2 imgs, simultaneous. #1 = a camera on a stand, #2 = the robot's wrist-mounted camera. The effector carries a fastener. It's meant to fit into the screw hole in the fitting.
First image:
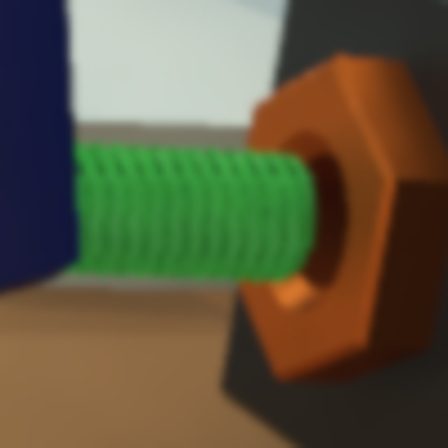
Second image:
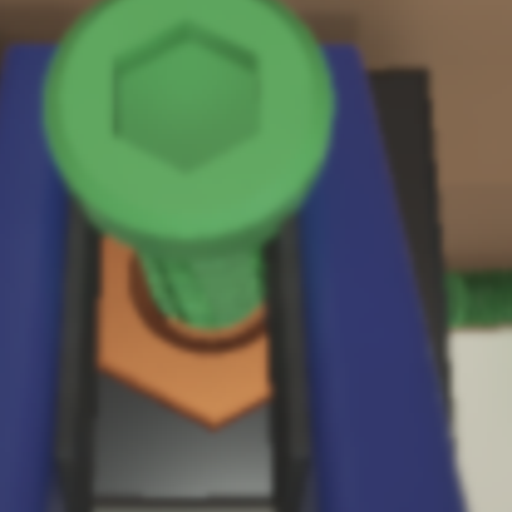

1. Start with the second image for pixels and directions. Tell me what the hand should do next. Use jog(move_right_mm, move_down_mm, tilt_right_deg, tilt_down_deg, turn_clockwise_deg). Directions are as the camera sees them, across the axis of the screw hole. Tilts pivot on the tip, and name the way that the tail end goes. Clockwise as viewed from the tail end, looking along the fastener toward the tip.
jog(0.0, -0.1, 0, 0, 0)
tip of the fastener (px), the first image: [286, 217]
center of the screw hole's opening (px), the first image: [302, 220]
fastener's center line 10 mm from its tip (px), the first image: [137, 211]
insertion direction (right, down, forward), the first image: [0.94, 0.04, 0.35]
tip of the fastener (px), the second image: [210, 275]
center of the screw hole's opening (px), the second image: [210, 276]
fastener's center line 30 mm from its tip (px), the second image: [193, 146]
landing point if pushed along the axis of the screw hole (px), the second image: [210, 278]
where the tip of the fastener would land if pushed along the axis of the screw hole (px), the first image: [303, 218]
